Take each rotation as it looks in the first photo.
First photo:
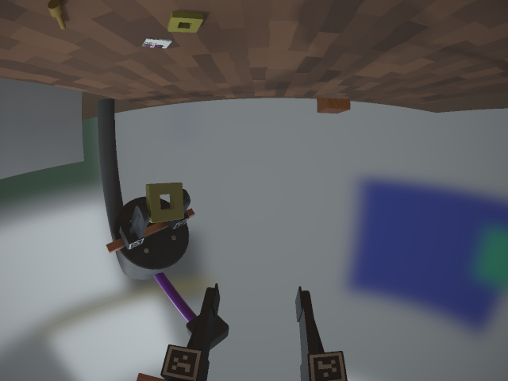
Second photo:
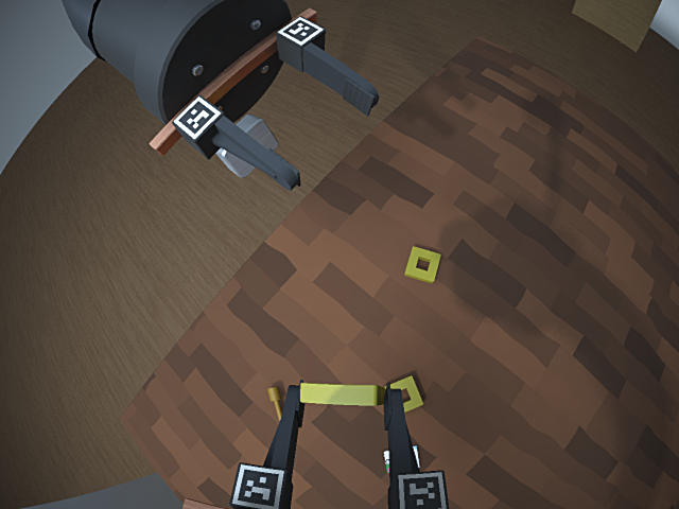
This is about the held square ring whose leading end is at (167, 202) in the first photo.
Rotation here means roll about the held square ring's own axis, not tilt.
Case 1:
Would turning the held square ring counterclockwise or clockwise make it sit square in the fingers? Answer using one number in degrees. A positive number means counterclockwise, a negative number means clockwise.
13

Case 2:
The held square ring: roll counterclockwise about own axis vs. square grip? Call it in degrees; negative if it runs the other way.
-13
